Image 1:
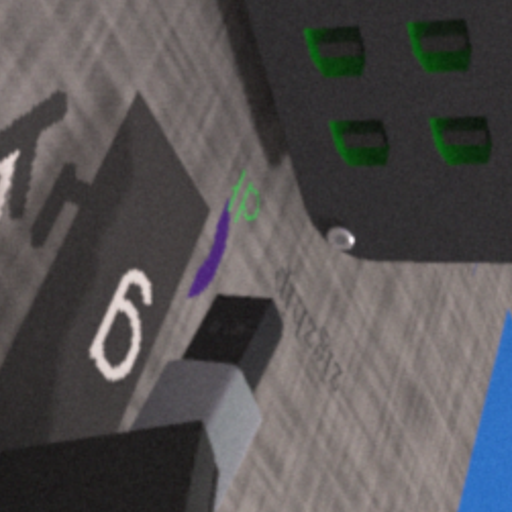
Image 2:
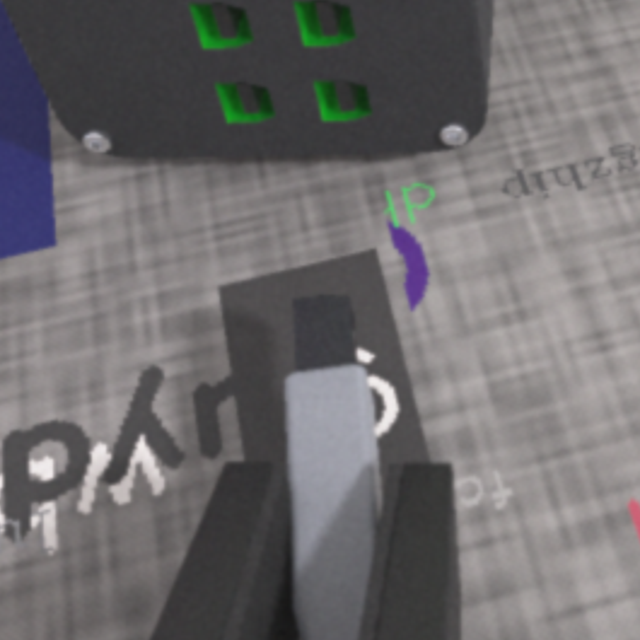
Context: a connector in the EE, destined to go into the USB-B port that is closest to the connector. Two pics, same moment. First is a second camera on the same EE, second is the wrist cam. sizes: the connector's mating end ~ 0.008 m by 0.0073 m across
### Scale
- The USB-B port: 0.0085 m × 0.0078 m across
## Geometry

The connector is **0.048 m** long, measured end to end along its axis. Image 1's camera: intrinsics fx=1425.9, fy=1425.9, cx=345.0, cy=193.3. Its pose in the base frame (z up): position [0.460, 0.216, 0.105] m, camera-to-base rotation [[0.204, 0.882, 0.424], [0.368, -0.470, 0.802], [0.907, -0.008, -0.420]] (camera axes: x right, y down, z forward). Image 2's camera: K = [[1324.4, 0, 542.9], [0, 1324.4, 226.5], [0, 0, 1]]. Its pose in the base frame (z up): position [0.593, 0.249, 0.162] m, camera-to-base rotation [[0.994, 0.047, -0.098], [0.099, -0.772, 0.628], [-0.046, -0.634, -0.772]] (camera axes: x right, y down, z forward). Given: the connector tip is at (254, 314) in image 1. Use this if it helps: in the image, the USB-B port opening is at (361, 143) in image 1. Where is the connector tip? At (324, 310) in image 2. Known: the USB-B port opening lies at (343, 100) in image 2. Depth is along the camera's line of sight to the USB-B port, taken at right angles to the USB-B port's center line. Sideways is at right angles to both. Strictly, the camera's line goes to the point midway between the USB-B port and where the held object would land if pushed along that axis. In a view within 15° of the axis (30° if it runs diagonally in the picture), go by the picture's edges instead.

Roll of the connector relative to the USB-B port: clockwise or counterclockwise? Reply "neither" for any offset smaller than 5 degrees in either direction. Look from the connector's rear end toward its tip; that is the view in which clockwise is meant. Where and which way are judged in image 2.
neither
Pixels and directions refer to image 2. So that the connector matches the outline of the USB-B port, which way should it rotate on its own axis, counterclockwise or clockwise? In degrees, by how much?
1 degree counterclockwise
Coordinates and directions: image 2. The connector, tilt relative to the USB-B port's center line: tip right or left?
left
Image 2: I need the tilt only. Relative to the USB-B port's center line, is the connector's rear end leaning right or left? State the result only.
right
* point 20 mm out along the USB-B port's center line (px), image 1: (310, 220)
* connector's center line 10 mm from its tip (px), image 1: (222, 375)
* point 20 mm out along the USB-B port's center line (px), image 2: (328, 201)
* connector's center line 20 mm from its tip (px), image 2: (333, 443)
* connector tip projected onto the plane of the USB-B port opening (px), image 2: (355, 103)
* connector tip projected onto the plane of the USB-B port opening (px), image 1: (360, 153)
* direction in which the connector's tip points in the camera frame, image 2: [-0.15, -0.78, 0.60]
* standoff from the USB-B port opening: 3.88 cm
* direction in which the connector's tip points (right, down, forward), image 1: [0.34, -0.67, 0.66]
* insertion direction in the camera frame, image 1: [0.35, -0.54, 0.76]
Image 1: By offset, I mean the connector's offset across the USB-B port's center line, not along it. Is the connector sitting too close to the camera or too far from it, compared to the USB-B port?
Too far
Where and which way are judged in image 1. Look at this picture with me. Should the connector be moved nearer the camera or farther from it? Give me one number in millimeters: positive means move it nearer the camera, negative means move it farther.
+1.7 mm
